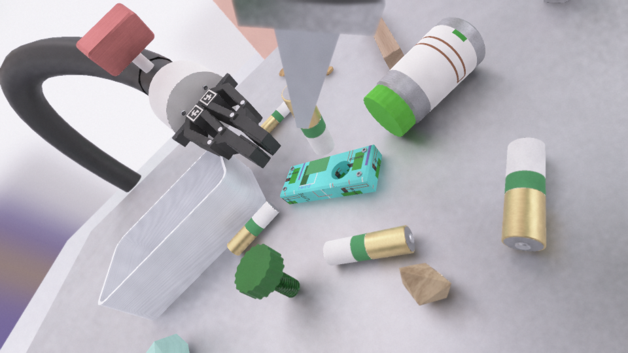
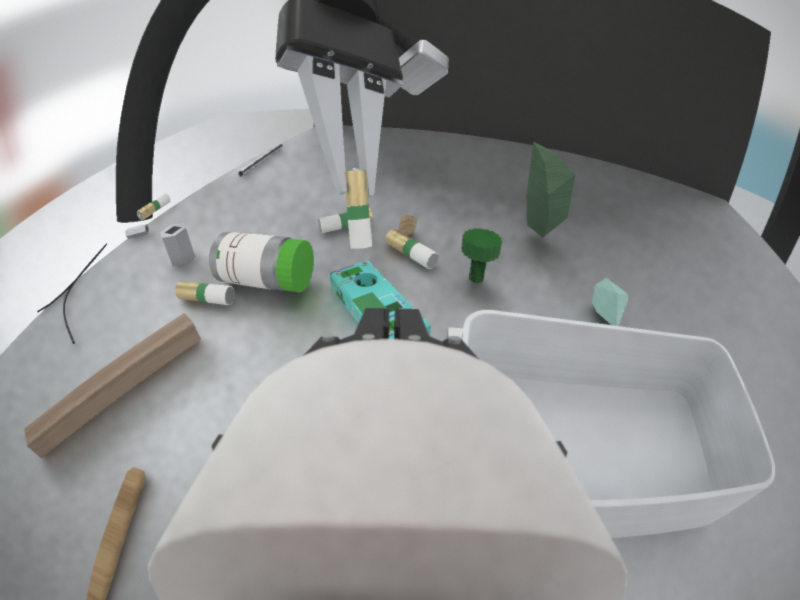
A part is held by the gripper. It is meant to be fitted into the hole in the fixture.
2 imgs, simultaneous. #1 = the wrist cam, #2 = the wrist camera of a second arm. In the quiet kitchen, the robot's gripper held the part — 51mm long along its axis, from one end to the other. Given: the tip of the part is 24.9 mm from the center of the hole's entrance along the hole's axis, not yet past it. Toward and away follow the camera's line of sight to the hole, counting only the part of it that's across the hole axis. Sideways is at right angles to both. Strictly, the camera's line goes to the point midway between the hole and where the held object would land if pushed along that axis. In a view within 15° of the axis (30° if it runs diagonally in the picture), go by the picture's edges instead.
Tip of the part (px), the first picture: (324, 146)
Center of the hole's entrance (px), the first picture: (340, 169)
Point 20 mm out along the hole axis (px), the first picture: (324, 152)
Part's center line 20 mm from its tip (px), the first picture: (313, 127)
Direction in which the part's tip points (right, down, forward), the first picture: [0.34, 0.49, 0.80]
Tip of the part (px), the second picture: (361, 246)
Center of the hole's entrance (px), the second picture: (365, 279)
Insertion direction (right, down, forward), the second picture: [-0.01, 0.77, 0.64]
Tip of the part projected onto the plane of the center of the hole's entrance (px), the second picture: (363, 277)
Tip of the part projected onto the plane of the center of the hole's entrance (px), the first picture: (344, 168)

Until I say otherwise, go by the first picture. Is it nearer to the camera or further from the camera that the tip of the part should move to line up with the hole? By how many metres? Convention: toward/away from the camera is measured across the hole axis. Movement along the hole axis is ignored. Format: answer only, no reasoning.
Further, 0.0023 m

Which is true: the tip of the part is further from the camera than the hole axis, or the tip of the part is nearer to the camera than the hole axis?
Nearer

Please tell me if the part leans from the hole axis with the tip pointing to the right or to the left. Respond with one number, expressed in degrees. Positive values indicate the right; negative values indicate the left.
-9

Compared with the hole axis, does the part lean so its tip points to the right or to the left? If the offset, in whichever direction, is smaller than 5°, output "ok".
Left

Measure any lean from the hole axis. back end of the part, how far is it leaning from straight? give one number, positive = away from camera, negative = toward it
-19°

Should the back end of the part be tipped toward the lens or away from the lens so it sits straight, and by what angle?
Away from the lens, 19°
